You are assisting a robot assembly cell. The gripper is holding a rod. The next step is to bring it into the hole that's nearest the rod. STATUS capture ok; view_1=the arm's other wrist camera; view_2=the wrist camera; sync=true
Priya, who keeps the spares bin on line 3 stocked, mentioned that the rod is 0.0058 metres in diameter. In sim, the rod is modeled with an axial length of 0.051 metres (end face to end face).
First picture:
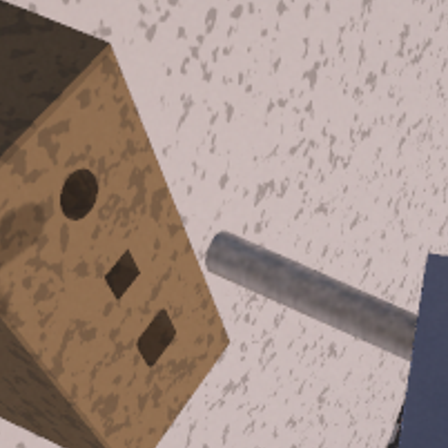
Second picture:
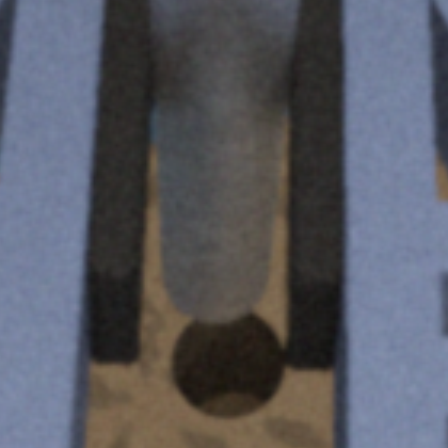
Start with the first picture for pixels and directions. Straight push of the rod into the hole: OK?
Yes. It's lined up and straight, so push it straight in.
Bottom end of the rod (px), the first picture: (218, 251)
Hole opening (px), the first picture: (79, 194)
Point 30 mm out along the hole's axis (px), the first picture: (273, 277)
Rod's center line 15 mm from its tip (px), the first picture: (319, 296)
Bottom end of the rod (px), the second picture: (215, 271)
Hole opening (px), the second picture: (228, 362)
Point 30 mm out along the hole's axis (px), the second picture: (217, 231)
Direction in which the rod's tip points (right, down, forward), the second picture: [-0.06, 0.22, 0.97]
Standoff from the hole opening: 21.6 mm
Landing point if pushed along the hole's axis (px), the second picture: (223, 360)
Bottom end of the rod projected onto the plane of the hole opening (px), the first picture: (79, 192)

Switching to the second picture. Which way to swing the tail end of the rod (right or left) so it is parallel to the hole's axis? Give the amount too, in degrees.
Left, 2 deg

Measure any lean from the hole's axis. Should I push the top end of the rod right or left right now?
Left
